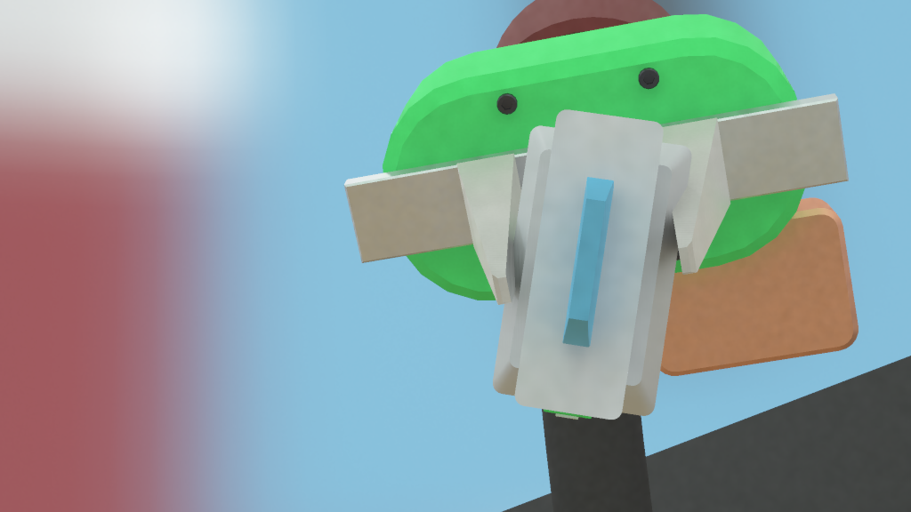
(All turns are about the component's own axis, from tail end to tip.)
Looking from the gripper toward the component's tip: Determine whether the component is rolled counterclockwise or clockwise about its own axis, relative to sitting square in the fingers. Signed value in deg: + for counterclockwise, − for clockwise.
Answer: 18
